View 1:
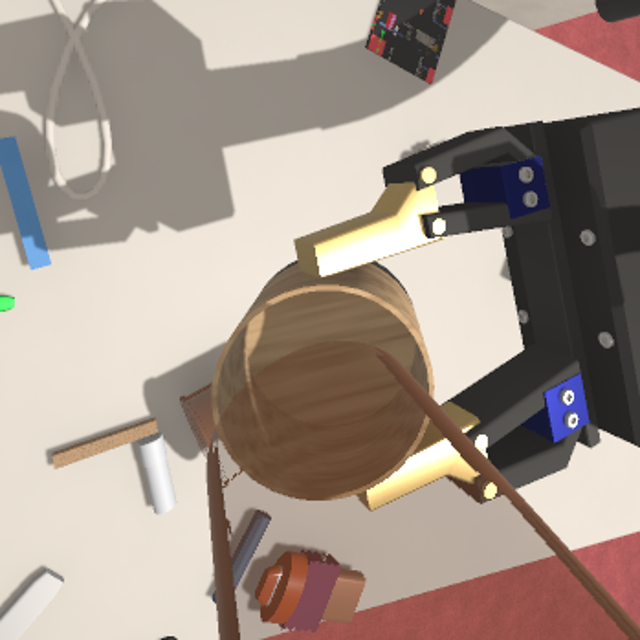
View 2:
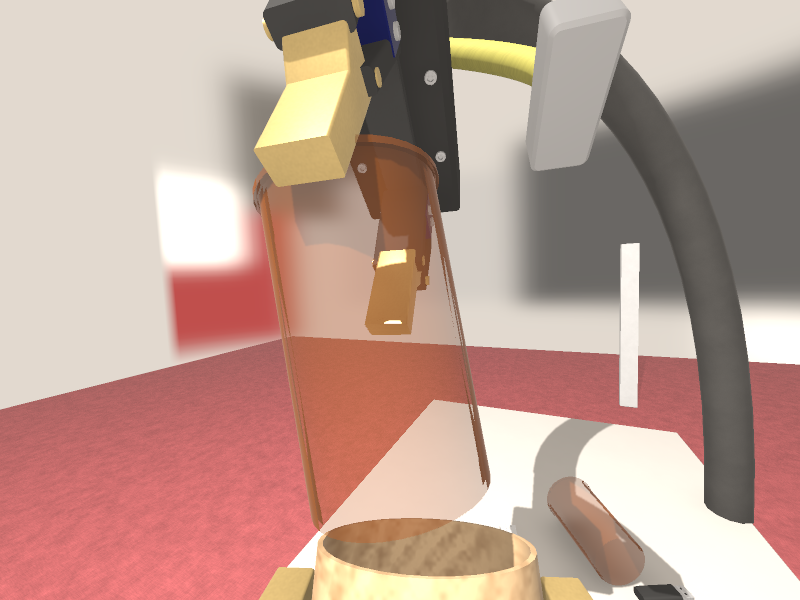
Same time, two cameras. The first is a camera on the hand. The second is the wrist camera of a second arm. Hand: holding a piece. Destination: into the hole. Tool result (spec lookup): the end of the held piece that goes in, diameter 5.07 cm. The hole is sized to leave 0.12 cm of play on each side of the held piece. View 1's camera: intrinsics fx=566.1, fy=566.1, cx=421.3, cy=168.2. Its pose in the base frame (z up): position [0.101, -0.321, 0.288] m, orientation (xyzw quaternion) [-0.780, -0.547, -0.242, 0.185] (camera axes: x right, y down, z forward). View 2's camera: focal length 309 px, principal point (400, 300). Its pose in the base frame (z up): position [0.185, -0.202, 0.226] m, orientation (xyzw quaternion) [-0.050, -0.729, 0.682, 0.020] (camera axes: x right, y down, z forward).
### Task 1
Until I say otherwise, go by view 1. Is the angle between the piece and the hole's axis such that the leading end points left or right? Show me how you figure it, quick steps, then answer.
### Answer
Leading end at (322, 444)
30 mm back along its center line: (365, 542)
If it were straight, that would be at (310, 532)
The difference has a component of 56.8 px right
At about 5.5 px/mm, that's 56.8 / 5.5 = 10.3 mm
Its tail end leans asin(10.3 / 30) = 20° that way, so its leading end points left
Answer: left
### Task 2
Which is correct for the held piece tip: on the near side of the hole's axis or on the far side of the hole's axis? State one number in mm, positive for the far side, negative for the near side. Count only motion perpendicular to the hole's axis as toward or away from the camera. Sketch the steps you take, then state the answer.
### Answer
View 1: leading end at (322, 444), hole at (325, 393)
View 2: leading end at (401, 485), hole at (424, 539)
Let g be the gap along the axis, d the offset away from view 1's camera, and s the offset to the right in view 1
s ≈ 1.1 mm
In view 1 it looks 10.8 mm out along the axis: 0.41 g + 0.91 d - 0.01 s = 10.8
In view 2 it looks 12.2 mm out along the axis: 0.98 g + 0.06 d - 0.2 s = 12.2
Solving: g = 12.3 mm, d = 6.3 mm
Answer: 6.3
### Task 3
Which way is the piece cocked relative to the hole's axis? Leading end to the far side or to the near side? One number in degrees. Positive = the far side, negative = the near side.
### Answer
-5
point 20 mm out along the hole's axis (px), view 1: (318, 434)
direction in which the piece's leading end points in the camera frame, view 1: [-0.42, -0.17, 0.89]
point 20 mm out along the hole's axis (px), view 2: (423, 455)
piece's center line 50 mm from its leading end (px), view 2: (371, 315)
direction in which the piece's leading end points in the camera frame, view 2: [0.19, 0.97, -0.15]
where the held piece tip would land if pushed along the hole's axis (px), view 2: (400, 537)
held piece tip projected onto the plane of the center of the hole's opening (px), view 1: (325, 418)
